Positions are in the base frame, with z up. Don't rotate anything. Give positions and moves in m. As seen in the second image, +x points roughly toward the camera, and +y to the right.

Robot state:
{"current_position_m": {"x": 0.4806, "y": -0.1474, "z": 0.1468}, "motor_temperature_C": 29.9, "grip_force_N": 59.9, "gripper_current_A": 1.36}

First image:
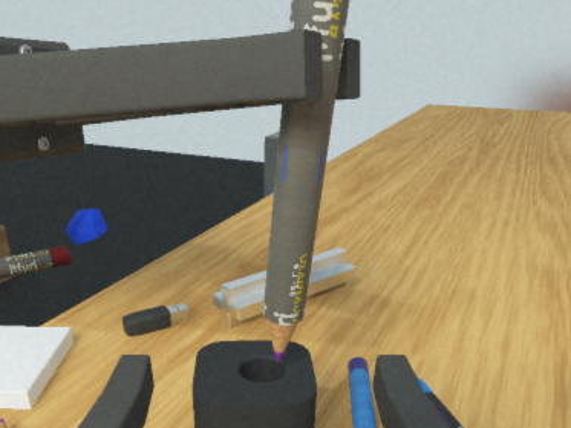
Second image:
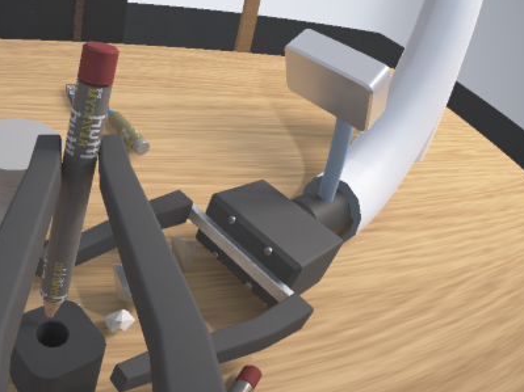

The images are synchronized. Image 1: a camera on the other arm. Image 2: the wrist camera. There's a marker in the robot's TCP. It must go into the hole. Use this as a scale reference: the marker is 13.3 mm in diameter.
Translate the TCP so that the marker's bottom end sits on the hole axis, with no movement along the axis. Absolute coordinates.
{"x": 0.4855, "y": -0.1452, "z": 0.1468}
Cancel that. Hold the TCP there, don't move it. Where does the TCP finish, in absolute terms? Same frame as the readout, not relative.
{"x": 0.4806, "y": -0.1474, "z": 0.1468}
